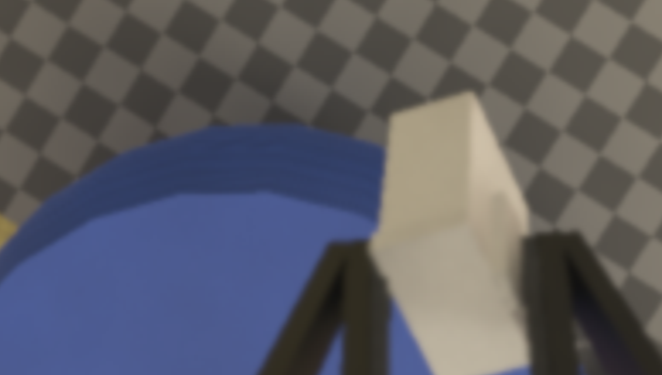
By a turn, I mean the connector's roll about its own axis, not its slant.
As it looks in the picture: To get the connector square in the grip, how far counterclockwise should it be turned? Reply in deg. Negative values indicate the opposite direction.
-19.6

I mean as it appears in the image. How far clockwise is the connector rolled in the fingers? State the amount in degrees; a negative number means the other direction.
-19.6

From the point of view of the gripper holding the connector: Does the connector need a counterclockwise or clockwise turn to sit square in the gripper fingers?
Clockwise

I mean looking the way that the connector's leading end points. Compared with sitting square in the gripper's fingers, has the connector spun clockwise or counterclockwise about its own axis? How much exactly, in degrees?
Counterclockwise, 19.6°
